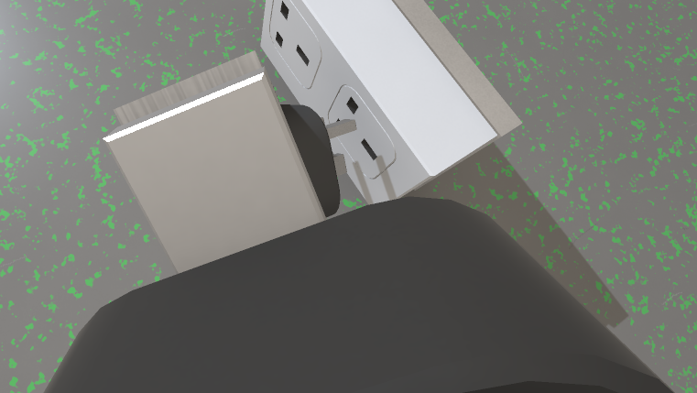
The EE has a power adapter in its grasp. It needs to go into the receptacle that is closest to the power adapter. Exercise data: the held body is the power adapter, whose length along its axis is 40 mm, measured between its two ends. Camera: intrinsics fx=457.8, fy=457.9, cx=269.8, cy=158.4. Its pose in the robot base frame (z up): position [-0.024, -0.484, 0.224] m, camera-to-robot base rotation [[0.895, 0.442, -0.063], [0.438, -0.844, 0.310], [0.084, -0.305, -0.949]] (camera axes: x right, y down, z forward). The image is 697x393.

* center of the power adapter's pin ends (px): [339, 145]
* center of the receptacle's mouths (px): [358, 134]
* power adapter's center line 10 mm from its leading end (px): [319, 152]
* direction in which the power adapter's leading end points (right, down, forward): [0.87, -0.30, 0.39]
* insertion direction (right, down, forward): [0.84, -0.48, 0.23]
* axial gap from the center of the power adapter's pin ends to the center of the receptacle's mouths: 9.8 mm
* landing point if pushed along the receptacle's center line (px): [359, 133]
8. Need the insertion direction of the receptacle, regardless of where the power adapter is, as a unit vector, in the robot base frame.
[0.53, 0.85, 0.00]
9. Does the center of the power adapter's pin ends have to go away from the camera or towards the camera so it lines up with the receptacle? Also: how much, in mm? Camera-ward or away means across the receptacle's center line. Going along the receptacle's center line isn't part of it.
1.0 mm away
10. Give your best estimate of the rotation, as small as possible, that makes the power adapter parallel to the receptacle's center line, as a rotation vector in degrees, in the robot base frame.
[10, -6, 8]
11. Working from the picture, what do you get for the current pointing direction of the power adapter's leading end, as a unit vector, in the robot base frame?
[0.63, 0.75, -0.20]
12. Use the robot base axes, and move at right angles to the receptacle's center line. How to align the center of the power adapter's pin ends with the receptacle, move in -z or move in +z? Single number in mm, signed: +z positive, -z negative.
-1.1
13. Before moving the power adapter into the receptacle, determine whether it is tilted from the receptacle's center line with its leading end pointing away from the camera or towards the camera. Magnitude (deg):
10.3 degrees away
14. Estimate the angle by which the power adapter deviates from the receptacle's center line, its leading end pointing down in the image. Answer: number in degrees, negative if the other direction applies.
9.5
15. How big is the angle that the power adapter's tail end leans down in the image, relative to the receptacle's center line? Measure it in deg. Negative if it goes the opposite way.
-9.5
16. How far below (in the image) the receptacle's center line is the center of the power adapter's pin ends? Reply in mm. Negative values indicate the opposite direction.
-0.3
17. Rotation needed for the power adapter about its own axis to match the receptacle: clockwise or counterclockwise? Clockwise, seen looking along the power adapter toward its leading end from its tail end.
counterclockwise
